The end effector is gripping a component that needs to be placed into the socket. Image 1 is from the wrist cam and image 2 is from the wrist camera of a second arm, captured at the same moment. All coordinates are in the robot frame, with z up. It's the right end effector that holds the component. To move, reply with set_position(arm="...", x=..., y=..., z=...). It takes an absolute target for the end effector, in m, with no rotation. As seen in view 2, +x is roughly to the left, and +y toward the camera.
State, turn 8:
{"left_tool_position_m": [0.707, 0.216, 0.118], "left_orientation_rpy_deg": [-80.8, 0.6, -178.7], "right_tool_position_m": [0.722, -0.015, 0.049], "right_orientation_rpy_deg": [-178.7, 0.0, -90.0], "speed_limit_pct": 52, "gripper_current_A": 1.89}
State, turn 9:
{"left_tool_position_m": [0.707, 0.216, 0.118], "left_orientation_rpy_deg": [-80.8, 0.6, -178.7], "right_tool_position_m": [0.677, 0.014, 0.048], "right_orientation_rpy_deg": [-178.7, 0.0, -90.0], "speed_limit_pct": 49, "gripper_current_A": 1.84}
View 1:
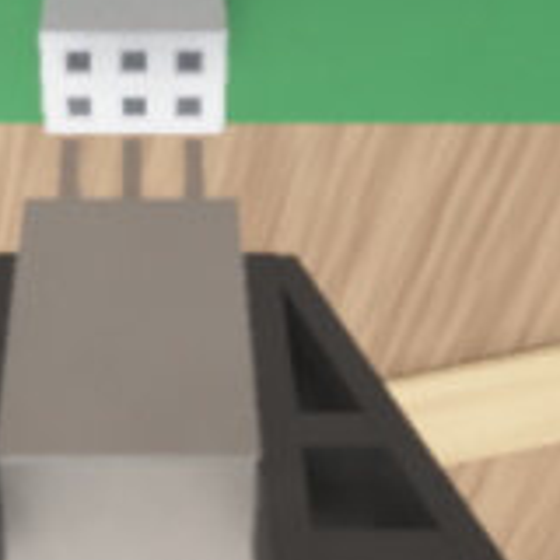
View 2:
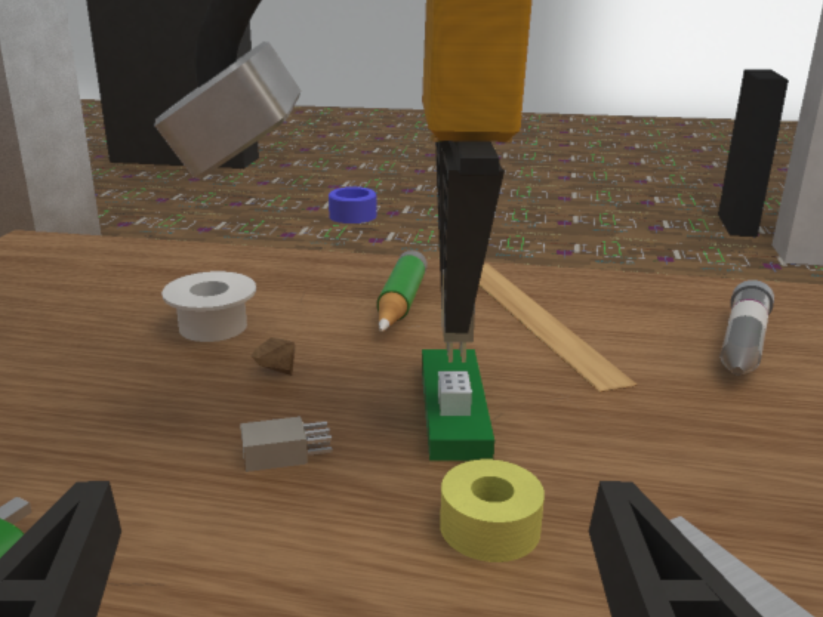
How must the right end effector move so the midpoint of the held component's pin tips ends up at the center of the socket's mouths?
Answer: set_position(arm="right", x=0.677, y=0.014, z=0.036)

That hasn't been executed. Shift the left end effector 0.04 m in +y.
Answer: set_position(arm="left", x=0.707, y=0.256, z=0.118)
